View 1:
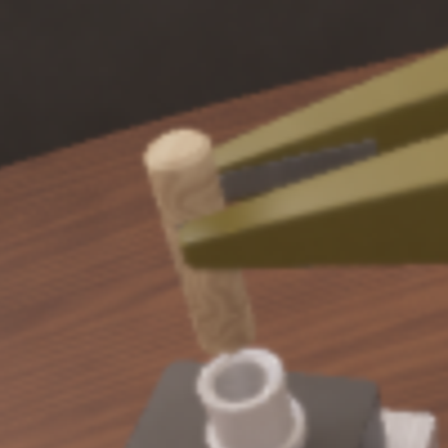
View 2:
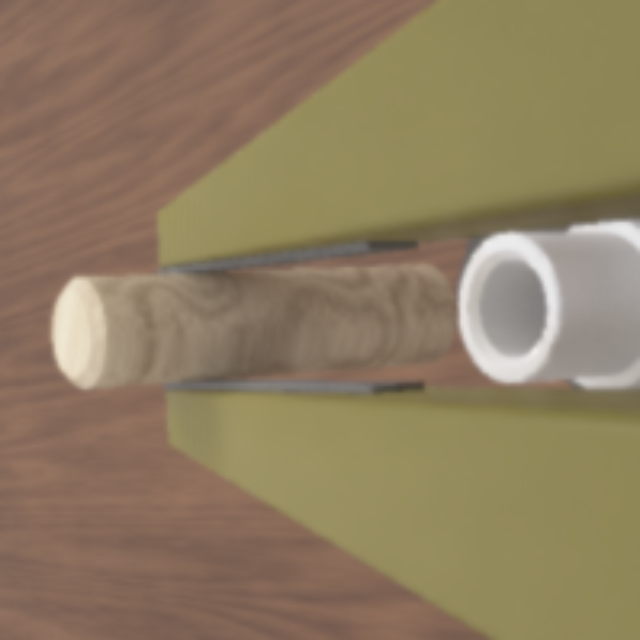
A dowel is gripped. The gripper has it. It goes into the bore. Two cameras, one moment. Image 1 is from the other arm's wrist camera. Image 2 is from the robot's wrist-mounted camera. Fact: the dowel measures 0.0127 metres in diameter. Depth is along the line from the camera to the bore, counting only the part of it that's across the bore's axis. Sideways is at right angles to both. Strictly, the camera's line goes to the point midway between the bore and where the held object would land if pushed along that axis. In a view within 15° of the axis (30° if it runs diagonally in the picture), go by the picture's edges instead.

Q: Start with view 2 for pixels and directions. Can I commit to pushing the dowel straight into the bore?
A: Yes. It's lined up and straight, so push it straight in.
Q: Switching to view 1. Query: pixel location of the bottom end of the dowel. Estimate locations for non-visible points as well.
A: [229, 340]
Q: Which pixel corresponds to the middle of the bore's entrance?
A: [240, 378]
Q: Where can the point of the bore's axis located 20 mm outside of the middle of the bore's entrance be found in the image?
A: [221, 312]
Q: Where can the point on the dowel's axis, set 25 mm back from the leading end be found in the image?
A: [203, 251]
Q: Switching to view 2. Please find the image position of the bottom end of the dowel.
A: [432, 314]
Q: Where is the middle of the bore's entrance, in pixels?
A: [505, 309]
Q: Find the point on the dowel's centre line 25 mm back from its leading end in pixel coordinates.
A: [263, 323]
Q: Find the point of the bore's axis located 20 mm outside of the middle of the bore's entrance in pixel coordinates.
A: [379, 315]
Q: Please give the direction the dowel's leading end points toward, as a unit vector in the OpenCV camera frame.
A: [0.91, -0.07, 0.41]
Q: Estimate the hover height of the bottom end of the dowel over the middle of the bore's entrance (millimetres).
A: 11.9
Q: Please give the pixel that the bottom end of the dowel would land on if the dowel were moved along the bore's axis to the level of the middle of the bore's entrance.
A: [505, 310]
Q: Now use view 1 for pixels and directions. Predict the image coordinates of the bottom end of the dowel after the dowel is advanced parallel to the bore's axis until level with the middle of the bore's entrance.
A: [240, 378]
